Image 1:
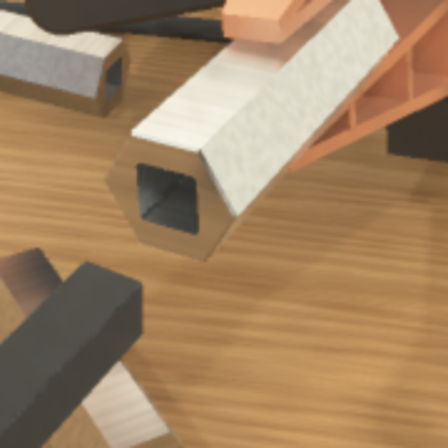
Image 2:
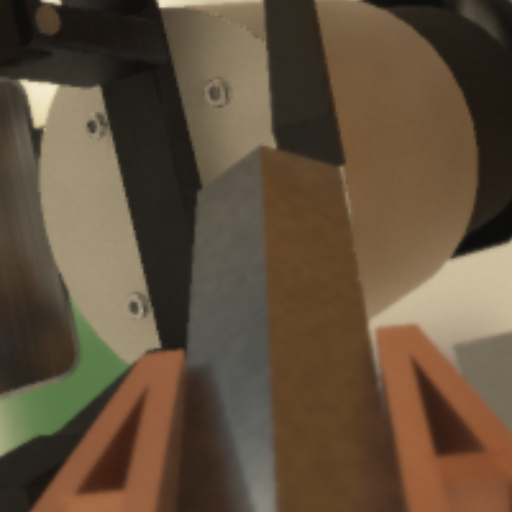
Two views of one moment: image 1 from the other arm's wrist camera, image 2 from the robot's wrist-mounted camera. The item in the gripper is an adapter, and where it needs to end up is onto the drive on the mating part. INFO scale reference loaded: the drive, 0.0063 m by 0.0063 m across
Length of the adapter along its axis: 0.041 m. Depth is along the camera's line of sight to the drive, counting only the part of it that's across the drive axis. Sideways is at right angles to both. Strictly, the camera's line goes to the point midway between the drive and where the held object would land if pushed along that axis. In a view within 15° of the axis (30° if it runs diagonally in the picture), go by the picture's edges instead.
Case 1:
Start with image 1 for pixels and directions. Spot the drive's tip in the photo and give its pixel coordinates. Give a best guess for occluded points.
[112, 298]
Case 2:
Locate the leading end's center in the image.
[167, 198]
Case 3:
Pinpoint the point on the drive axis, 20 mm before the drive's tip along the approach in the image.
[217, 189]
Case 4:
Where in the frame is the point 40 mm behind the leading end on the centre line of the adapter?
[336, 30]
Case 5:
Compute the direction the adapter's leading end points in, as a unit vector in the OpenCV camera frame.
[-0.48, 0.38, -0.79]
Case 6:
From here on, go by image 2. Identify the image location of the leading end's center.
[276, 212]
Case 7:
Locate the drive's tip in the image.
[309, 146]
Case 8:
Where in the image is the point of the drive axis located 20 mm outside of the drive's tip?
[325, 270]
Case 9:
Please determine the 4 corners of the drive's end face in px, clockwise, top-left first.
[270, 128], [331, 112], [346, 164], [287, 179]
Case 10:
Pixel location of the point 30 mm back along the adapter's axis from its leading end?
[293, 485]
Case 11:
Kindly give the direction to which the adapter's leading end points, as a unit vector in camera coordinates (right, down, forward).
[-0.02, -0.43, 0.90]
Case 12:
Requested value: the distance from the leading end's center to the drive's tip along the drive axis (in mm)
11.5 mm
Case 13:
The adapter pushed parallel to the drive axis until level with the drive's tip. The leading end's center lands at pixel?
[272, 147]
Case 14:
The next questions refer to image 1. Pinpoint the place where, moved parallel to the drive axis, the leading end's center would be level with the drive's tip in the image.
[103, 262]
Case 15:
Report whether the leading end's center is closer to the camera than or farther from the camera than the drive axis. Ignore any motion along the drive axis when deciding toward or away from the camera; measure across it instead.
Closer
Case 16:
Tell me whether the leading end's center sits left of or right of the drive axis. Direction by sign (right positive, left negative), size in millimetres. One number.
-2.9
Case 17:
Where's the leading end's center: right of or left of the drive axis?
Left
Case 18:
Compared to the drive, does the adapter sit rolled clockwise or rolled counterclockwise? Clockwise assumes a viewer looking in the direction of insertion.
Clockwise
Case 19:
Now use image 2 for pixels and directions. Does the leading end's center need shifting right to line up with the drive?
Yes
